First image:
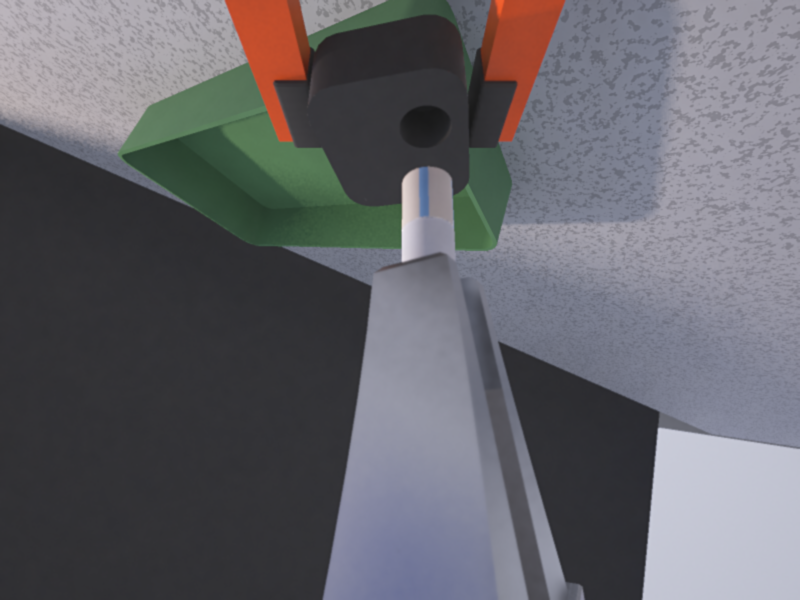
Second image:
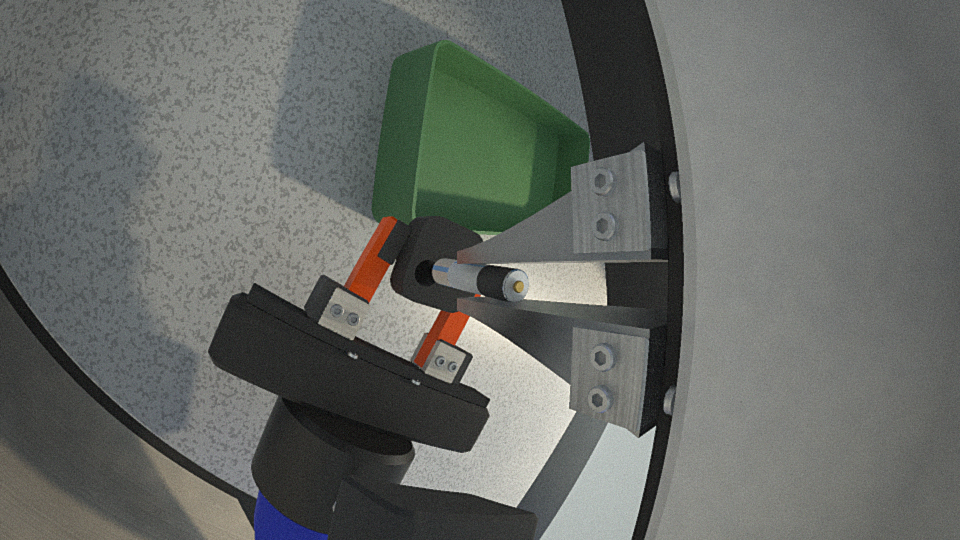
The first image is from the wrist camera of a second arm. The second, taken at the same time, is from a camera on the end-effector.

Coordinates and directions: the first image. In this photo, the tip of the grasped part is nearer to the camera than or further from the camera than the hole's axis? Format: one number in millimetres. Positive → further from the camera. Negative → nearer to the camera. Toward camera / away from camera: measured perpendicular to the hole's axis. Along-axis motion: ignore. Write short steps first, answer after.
The first image: leading end at [427, 182], hole at [425, 128]
The second image: leading end at [443, 271], hole at [426, 273]
Let g be the gap along the axis, d the offset away from the first image's camera, and s the offset to the right in the first image
s ≈ -0.1 mm
In the first image it looks 10.5 mm out along the axis: 0.68 g + 0.74 d = 10.5
In the second image it looks -2.6 mm across the axis (down is positive): -0.99 d - 0.14 s = -2.6
Solving: g = 12.6 mm, d = 2.6 mm
Answer: 2.6
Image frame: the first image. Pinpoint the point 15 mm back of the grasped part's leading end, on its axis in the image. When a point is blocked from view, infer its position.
[428, 244]
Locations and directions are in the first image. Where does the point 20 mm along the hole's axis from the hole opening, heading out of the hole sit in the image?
[428, 203]
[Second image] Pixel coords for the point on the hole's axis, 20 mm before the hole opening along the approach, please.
[449, 280]
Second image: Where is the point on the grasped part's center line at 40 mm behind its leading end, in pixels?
[508, 284]
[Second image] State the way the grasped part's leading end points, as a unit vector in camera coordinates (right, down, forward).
[-0.58, -0.10, 0.81]
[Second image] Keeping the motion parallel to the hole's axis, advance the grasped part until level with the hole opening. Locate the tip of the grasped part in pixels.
[429, 267]
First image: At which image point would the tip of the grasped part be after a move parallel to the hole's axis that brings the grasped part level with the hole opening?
[425, 137]
